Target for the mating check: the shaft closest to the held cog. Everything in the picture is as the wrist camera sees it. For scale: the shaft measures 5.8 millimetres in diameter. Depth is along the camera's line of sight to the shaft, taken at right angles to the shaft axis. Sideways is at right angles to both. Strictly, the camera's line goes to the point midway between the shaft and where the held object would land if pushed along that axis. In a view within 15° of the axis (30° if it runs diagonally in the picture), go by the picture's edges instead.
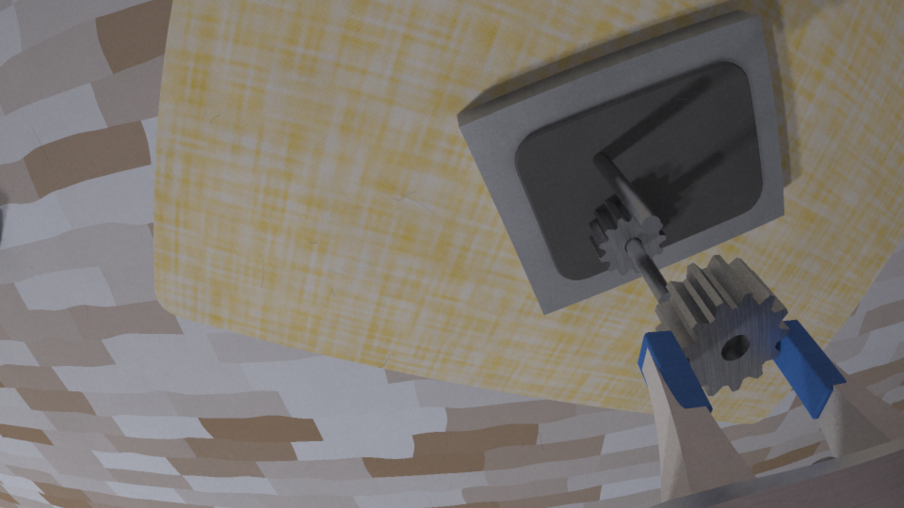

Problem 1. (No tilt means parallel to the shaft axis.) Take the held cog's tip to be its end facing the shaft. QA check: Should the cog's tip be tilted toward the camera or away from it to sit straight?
The tip should be tilted 5° toward the camera.

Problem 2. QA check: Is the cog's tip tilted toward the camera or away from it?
The tip is tilted 5° away from the camera.

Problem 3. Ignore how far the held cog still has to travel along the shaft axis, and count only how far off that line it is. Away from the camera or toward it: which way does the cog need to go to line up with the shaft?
toward

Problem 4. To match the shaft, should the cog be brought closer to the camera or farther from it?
Closer

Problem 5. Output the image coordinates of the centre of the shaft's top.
[651, 225]

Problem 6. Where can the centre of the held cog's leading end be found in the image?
[707, 306]

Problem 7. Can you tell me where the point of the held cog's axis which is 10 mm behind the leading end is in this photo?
[726, 333]

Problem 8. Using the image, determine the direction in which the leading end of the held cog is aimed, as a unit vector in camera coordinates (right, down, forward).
[0.01, -0.48, 0.88]

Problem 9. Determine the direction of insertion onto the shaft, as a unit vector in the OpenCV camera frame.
[-0.04, -0.54, 0.84]

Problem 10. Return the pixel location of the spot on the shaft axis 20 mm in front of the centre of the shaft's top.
[680, 266]

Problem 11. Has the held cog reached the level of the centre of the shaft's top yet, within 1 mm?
No

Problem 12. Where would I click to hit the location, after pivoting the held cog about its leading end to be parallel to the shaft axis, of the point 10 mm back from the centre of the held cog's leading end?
[727, 336]

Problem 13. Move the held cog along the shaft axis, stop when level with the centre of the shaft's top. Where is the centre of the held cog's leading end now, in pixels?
[652, 228]

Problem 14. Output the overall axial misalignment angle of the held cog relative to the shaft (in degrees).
5 degrees
